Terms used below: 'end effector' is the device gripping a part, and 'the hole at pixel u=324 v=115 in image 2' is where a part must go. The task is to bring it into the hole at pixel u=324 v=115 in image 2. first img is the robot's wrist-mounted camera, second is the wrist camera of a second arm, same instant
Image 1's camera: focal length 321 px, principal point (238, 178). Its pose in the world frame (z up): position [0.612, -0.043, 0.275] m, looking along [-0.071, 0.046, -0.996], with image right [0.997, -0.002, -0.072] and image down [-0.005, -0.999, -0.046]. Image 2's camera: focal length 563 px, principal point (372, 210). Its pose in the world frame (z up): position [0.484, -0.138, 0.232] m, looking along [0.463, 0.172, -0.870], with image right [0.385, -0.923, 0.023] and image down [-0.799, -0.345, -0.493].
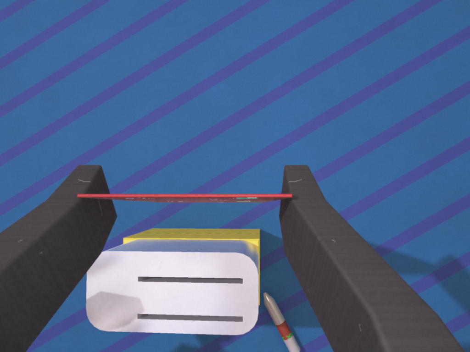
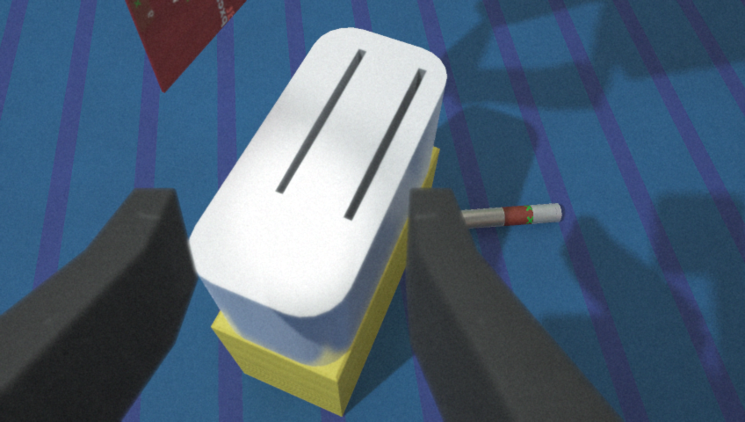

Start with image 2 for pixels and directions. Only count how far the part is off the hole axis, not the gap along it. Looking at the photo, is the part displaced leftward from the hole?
Yes

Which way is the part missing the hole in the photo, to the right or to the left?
It's missing it to the left.

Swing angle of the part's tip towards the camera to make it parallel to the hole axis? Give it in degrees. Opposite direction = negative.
-4.8

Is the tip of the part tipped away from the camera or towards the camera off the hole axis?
Towards

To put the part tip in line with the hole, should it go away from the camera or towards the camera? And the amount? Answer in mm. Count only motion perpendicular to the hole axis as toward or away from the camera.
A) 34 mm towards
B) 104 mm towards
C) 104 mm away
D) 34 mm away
A

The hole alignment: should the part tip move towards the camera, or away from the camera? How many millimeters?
Towards, 34 mm
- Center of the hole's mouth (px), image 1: (189, 280)
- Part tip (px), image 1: (212, 201)
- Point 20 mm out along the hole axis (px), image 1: (180, 291)
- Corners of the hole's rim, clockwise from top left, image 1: (137, 276), (242, 278), (242, 283), (137, 281)
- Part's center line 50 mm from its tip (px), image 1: (201, 199)
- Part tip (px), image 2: (215, 34)
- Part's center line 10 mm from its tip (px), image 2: (208, 5)
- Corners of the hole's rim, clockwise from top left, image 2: (358, 48), (367, 51), (283, 195), (273, 191)
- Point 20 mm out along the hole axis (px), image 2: (319, 64)
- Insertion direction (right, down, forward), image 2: [-0.02, 0.49, 0.87]
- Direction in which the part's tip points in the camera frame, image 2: [-0.01, 0.56, 0.83]
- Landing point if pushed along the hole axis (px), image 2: (218, 43)
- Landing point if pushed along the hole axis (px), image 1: (213, 201)

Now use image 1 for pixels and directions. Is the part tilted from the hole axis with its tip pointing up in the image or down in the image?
Down

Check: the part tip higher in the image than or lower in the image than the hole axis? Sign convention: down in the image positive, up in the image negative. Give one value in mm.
-41

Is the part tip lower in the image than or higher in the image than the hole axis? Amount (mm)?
Higher, 41 mm
